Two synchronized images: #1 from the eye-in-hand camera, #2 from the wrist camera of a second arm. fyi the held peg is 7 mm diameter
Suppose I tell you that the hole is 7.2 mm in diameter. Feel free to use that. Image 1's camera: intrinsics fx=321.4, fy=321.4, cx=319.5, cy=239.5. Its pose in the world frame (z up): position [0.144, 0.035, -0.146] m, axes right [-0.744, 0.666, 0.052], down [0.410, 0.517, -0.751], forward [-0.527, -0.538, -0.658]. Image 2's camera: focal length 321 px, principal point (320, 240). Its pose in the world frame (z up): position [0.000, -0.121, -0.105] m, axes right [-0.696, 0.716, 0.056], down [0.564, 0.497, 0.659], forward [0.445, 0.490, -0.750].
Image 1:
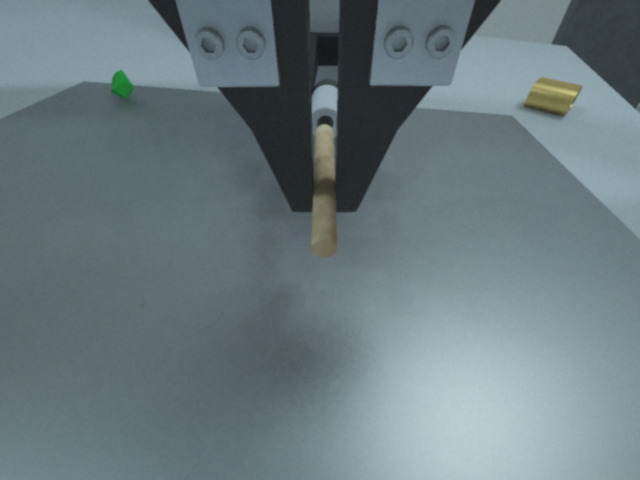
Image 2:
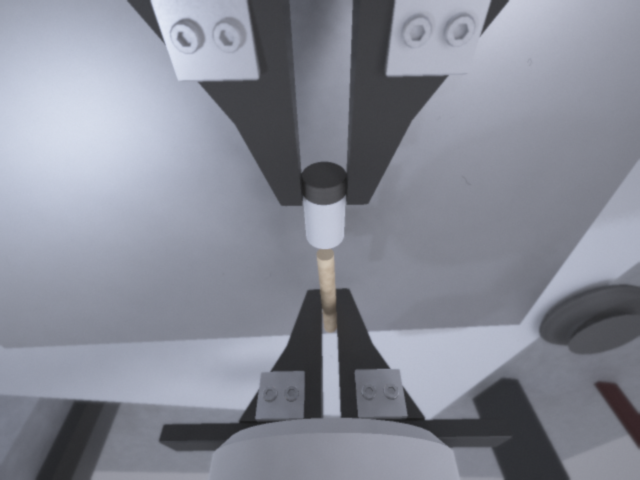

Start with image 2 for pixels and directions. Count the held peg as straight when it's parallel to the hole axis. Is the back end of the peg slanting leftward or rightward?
It slants rightward.
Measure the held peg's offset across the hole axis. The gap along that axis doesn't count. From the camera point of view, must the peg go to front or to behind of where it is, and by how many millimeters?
To behind, 1 mm
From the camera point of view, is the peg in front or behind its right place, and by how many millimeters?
In front, 1 mm
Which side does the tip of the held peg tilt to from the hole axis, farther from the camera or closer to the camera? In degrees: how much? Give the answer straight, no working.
0.8° farther
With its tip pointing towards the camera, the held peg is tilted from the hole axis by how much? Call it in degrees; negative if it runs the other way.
-0.8
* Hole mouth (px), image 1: (325, 124)
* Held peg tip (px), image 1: (324, 132)
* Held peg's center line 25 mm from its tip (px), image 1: (324, 169)
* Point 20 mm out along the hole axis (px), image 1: (323, 150)
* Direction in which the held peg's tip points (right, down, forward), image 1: [0.01, -0.73, 0.68]
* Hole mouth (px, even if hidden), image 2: (325, 235)
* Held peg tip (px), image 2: (325, 253)
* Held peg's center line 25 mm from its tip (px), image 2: (327, 289)
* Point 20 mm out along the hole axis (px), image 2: (325, 267)
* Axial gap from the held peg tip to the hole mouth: 9 mm
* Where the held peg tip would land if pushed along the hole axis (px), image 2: (324, 238)
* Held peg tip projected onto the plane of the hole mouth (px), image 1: (325, 121)
